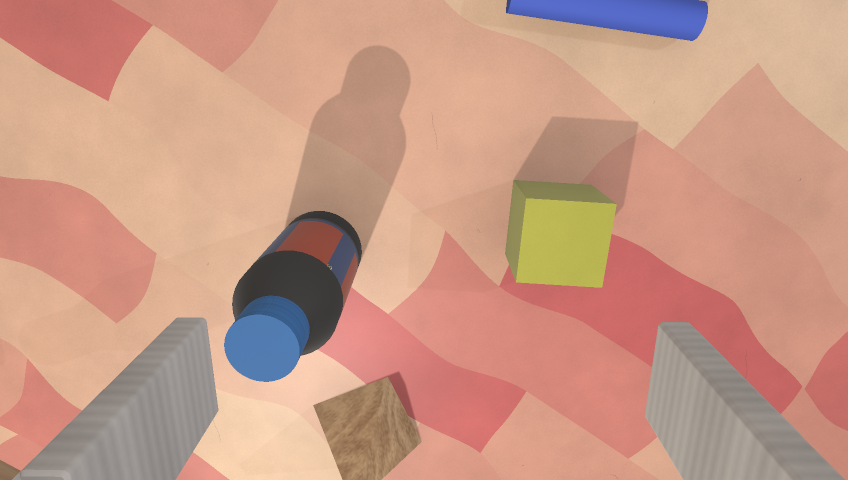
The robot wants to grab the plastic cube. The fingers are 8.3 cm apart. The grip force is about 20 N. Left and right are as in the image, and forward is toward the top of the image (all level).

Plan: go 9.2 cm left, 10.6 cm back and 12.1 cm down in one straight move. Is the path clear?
Yes
